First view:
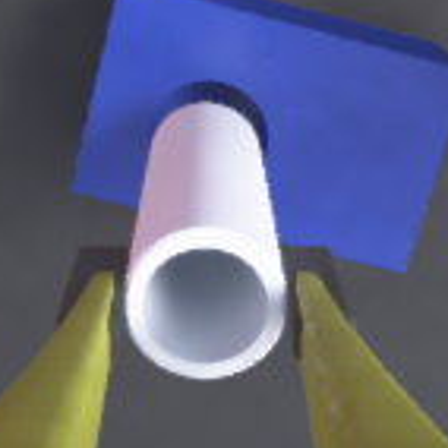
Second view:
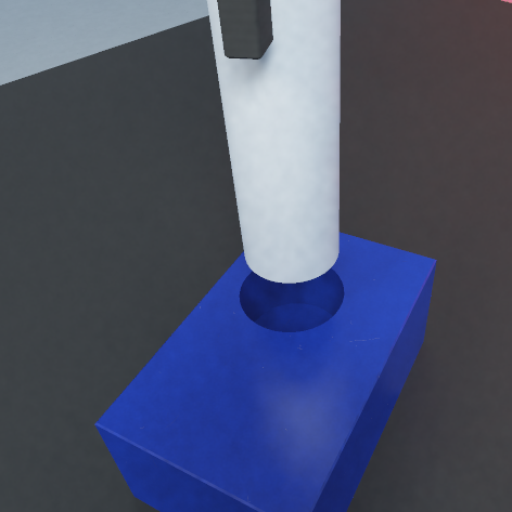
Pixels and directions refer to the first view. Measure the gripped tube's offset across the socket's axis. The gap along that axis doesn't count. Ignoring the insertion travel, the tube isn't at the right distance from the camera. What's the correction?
Move it farther from the camera.
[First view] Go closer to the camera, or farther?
Farther.
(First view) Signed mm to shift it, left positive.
-1 mm
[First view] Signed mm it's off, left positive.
1 mm
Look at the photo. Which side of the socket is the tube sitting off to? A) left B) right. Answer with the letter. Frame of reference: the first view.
A
